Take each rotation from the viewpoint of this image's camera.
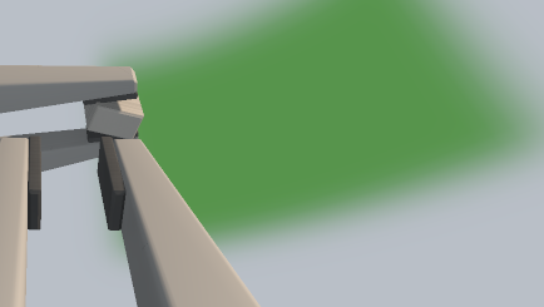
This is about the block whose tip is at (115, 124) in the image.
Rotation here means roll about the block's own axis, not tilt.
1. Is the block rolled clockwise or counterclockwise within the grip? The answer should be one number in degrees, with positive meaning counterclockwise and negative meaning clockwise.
-24
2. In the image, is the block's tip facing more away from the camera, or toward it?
toward
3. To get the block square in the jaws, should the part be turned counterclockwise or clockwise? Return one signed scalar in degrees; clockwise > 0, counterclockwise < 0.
-24
